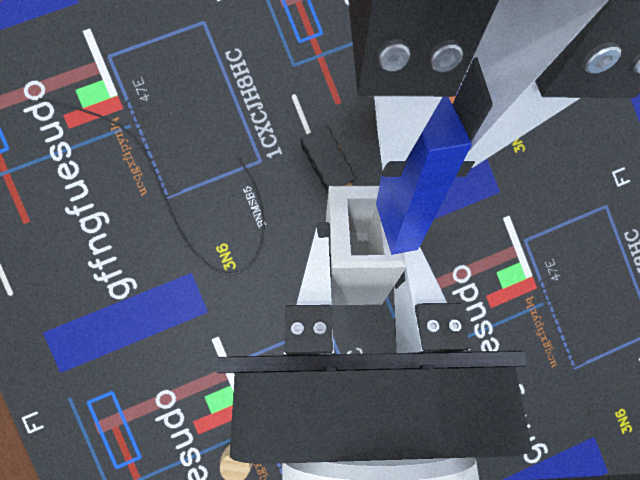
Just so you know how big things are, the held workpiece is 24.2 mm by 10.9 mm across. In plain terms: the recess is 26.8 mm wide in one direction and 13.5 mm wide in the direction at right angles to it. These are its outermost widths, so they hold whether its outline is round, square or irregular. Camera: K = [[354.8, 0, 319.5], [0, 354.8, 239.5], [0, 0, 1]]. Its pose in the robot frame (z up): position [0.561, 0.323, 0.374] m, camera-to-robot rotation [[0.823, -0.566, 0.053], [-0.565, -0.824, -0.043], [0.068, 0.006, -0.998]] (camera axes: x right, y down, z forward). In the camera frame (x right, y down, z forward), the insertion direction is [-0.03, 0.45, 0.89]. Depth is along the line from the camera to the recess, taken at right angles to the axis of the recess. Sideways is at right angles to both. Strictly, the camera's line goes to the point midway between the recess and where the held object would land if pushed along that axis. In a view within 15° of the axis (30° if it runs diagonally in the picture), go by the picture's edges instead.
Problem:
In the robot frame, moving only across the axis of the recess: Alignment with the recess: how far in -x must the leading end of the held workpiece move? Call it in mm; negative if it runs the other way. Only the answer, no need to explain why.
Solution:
9.8
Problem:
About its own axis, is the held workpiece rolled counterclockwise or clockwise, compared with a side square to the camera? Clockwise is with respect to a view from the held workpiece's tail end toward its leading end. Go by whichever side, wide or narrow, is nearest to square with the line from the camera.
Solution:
counterclockwise
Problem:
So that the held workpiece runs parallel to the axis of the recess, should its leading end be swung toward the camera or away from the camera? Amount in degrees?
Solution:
toward, 1 deg
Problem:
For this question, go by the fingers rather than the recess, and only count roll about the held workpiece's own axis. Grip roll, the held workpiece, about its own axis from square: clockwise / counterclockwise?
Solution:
counterclockwise
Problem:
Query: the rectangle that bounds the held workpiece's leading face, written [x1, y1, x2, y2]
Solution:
[375, 200, 417, 255]
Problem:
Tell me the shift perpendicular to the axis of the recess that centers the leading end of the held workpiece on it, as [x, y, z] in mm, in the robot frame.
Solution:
[-9.8, 7.8, -0.9]
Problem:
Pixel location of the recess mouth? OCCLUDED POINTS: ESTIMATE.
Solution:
(365, 225)
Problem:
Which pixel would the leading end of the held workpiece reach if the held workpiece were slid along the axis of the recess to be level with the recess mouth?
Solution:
(395, 227)
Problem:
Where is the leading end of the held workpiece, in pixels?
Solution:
(395, 226)
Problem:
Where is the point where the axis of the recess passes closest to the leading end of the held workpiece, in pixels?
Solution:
(365, 224)
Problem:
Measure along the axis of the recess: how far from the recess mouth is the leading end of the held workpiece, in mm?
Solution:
1.0 mm
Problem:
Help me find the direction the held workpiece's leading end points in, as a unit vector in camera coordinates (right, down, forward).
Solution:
[0.03, 0.44, 0.90]
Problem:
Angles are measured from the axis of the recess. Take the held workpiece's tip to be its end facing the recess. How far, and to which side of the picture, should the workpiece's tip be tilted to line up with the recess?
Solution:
3° to the left
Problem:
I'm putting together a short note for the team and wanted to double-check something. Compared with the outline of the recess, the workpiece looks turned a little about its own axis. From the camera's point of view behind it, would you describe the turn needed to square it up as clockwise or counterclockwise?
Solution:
Clockwise
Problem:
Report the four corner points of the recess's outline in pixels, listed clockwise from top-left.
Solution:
(347, 198), (378, 198), (384, 255), (350, 255)
